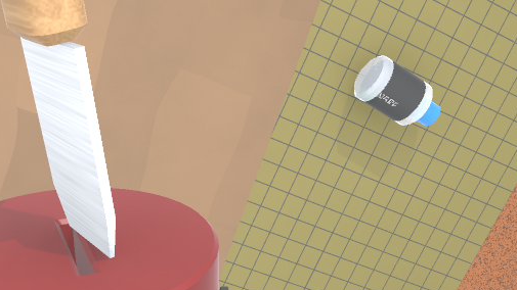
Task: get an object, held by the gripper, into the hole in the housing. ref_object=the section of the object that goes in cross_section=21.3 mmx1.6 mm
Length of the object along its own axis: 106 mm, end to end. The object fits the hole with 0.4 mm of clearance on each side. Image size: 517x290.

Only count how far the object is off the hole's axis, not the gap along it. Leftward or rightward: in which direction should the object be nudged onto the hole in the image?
Leftward
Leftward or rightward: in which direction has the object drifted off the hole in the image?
Rightward
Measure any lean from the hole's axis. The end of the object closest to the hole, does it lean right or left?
It leans right.
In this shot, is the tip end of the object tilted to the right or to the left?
It's tilted to the right.
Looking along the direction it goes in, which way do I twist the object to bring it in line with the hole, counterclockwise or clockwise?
Twist it 15° clockwise.
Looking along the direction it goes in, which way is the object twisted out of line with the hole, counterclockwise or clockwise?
It's twisted 15° counterclockwise out of line.
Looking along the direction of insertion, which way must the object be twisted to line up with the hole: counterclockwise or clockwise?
clockwise
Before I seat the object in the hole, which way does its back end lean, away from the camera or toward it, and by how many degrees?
Toward the camera, by 2 degrees.
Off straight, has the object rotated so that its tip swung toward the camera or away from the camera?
Away from the camera
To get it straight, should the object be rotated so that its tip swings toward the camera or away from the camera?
Toward the camera
